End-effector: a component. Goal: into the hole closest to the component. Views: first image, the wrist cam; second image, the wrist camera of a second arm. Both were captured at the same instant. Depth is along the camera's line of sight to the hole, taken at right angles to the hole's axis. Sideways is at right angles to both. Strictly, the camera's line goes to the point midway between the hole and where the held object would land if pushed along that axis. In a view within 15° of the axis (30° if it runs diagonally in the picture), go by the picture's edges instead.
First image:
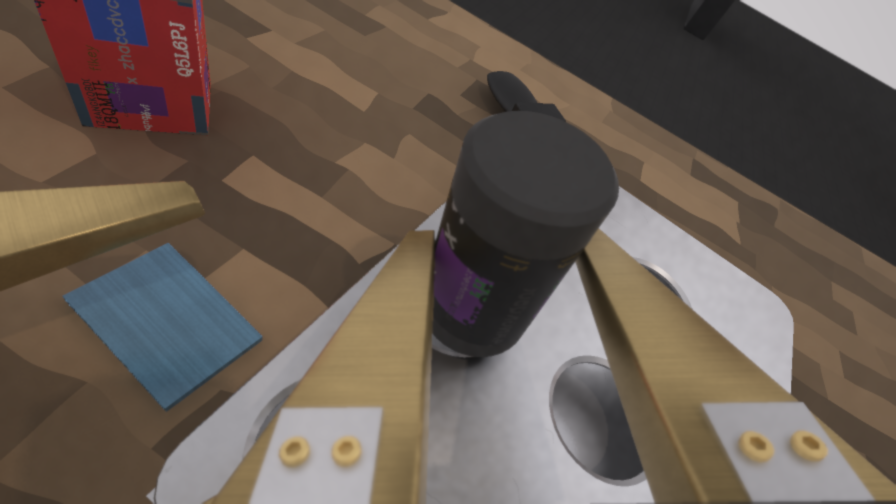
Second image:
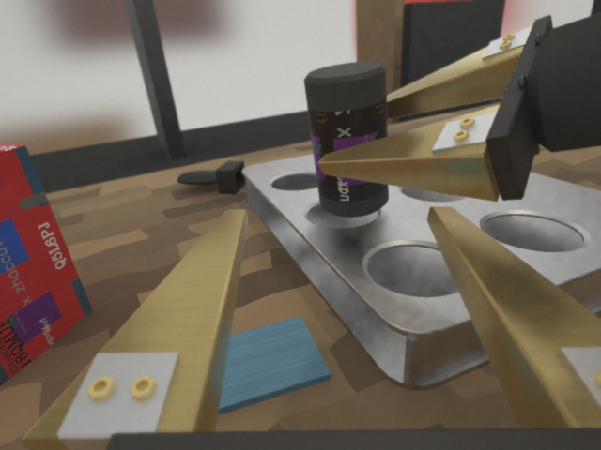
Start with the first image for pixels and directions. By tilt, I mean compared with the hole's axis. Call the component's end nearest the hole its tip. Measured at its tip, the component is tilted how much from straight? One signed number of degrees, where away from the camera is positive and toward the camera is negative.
+4°
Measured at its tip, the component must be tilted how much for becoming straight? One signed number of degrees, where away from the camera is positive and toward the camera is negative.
-4°
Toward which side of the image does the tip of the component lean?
Right
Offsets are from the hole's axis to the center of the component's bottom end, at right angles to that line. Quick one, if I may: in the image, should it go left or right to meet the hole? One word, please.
left
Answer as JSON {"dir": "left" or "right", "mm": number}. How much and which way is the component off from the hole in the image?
{"dir": "right", "mm": 6.6}
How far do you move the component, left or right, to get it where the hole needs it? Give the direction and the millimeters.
6.6 mm left
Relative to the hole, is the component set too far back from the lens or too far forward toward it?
Too far forward toward the lens, 2.6 mm.
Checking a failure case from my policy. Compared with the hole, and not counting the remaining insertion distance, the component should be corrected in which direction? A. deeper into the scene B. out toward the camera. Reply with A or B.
A
